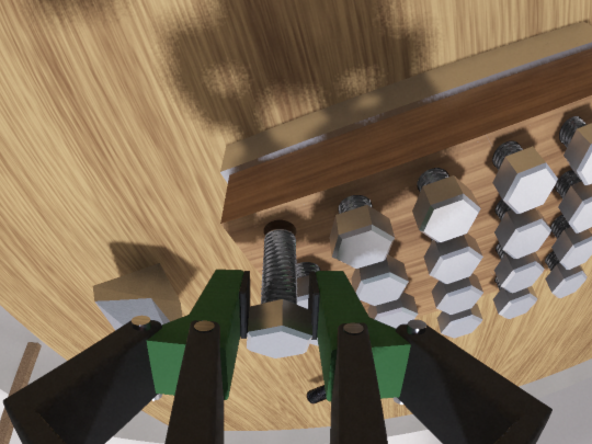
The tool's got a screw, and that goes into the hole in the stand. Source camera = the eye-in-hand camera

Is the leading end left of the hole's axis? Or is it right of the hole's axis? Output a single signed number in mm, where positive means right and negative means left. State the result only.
0.1

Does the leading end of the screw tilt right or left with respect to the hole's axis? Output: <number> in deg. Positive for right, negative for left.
0.0

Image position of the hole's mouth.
(279, 231)

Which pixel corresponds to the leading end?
(280, 239)

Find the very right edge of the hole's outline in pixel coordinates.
(296, 231)

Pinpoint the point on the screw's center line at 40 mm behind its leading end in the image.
(278, 335)

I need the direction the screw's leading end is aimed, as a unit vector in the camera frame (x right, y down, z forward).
[0.02, -0.62, 0.79]

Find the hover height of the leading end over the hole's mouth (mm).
3.8 mm
